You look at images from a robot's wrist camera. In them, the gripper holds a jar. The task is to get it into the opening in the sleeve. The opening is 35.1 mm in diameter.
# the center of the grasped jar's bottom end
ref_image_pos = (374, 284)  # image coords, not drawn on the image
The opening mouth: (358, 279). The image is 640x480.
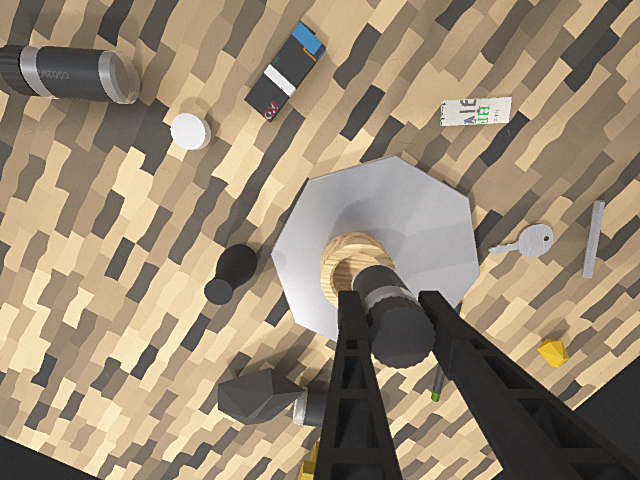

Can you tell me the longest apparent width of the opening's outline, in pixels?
52 px
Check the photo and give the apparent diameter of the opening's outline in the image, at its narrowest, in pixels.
47 px
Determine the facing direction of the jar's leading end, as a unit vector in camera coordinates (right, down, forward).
[0.01, -0.19, 0.98]
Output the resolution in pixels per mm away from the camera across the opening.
1.4
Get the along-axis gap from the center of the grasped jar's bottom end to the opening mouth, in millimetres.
13.5 mm
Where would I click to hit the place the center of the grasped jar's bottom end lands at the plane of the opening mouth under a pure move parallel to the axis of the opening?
(371, 275)
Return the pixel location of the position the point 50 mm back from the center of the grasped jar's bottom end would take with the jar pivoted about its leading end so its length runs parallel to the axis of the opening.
(392, 330)
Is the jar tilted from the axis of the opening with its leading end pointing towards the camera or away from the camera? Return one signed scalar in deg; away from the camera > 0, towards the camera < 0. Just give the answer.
6
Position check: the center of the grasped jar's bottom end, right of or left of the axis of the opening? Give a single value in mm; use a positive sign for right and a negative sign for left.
8.8
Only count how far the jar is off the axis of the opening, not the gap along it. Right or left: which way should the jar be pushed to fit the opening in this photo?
It should be pushed to the left.
